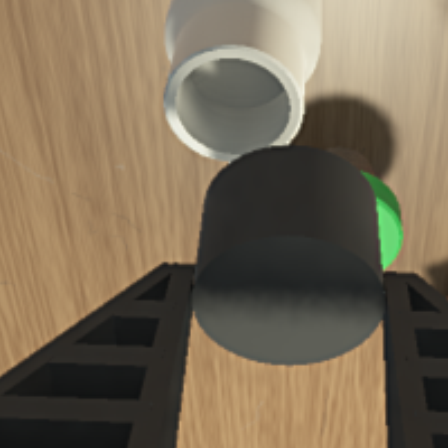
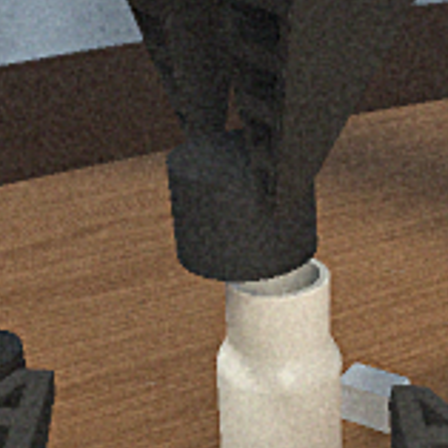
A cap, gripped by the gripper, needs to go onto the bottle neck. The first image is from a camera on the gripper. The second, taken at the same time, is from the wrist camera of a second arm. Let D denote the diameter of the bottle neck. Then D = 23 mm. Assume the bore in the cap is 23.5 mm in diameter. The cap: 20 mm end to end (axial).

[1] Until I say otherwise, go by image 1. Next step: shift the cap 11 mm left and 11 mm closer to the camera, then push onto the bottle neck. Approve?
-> Not yet. Swing the cap's rear end 2° closer to the camera, pivoting on its leading end. Then make that move, and push it straight on.
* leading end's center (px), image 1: [290, 211]
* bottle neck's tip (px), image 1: [233, 108]
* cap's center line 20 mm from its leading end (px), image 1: [288, 305]
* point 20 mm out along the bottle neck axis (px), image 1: [222, 184]
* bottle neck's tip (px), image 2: [276, 273]
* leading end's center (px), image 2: [247, 248]
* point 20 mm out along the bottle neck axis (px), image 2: [274, 186]
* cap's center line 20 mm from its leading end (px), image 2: [239, 154]
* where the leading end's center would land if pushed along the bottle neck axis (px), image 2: [249, 304]
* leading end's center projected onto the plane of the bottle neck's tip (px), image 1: [292, 165]
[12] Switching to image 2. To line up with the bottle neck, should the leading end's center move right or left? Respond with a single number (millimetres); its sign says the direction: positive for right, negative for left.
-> 6
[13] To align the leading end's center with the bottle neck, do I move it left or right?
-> right
